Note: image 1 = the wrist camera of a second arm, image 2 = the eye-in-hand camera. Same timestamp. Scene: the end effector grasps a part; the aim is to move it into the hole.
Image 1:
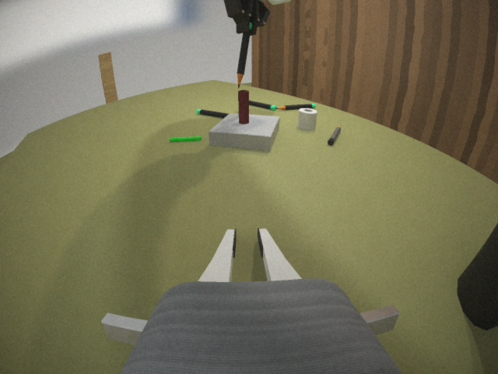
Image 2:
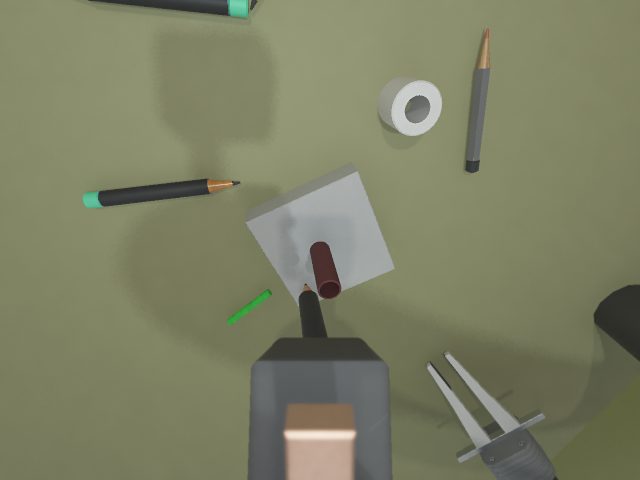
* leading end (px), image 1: (238, 88)
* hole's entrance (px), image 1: (243, 90)
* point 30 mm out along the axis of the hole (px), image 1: (243, 70)
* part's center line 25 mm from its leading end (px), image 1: (240, 72)
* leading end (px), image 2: (305, 284)
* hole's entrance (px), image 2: (329, 290)
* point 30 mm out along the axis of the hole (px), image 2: (338, 323)
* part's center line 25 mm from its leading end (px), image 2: (308, 302)
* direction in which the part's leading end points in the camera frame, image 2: [-0.11, -0.26, 0.96]
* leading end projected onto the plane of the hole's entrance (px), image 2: (305, 282)
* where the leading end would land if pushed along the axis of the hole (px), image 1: (238, 89)
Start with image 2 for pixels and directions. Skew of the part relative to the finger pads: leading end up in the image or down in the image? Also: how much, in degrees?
0°
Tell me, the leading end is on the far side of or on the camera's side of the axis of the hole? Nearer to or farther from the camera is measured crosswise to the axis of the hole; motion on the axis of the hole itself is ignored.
camera's side
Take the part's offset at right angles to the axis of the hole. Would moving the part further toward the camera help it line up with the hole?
No
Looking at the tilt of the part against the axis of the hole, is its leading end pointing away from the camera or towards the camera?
away
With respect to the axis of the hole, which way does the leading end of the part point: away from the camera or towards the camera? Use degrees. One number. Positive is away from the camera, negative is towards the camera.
15
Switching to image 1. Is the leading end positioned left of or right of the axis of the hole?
left
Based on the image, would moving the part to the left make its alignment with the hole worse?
Yes
